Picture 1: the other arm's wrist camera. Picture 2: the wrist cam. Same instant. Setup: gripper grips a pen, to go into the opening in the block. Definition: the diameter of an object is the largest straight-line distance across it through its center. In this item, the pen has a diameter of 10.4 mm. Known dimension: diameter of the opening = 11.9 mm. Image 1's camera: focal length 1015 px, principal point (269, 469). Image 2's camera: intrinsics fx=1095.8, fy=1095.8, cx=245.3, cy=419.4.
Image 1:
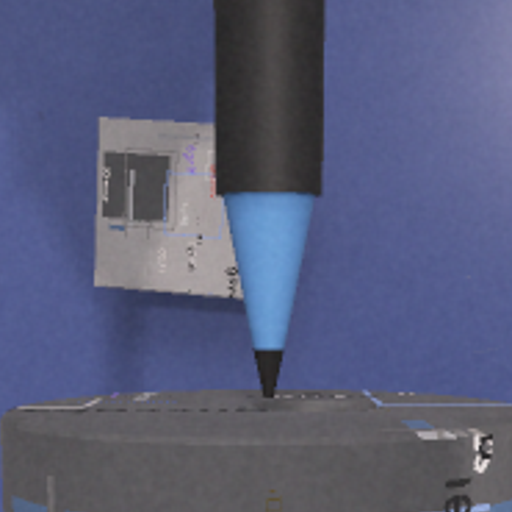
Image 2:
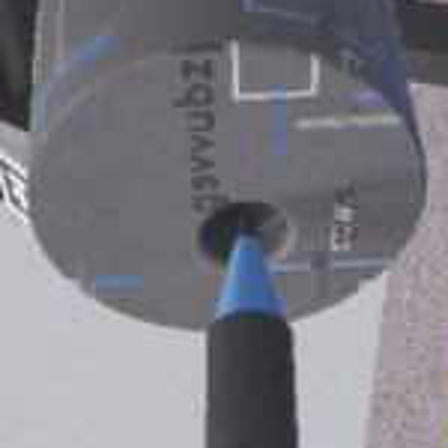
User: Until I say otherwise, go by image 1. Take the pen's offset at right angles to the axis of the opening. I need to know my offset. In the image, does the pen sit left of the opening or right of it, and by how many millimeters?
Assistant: Left of it, 4.9 mm
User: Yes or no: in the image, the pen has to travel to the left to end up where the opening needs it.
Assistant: No
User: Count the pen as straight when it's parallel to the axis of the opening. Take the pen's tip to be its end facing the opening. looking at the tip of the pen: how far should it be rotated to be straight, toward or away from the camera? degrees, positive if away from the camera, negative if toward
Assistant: -3°
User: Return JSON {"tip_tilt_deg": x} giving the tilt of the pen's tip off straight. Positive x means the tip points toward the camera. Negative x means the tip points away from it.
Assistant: {"tip_tilt_deg": -3}
